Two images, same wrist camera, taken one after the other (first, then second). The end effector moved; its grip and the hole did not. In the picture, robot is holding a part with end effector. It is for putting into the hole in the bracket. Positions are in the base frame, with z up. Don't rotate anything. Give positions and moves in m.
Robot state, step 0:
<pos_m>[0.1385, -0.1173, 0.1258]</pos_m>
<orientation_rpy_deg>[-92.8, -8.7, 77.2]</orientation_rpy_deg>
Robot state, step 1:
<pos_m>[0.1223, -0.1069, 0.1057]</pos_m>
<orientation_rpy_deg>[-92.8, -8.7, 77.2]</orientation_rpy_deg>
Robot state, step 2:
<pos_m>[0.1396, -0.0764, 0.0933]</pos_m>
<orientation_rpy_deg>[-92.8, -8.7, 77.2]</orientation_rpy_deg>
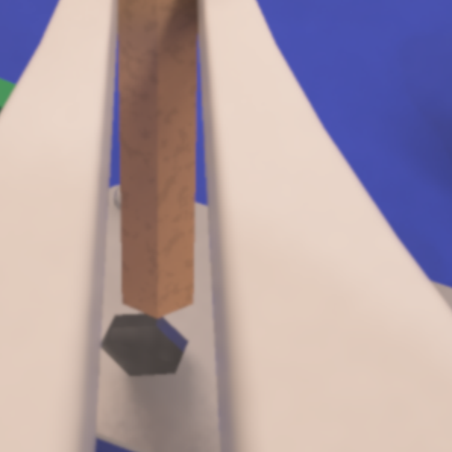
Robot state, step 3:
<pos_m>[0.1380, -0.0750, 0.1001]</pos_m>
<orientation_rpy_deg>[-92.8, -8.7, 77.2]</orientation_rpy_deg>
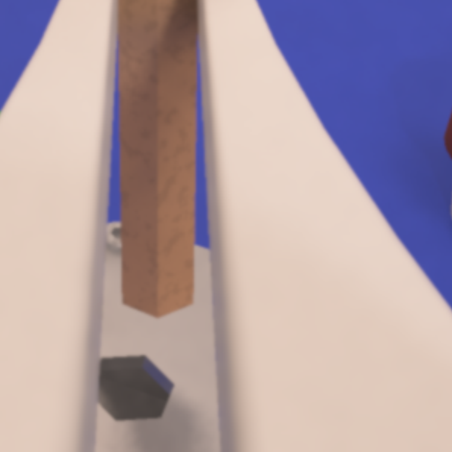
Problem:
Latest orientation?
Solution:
[-92.8, -8.7, 77.2]
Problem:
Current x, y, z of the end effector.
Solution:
[0.1380, -0.0750, 0.1001]
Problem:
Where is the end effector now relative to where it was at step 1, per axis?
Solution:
[0.0157, 0.0319, -0.0056]
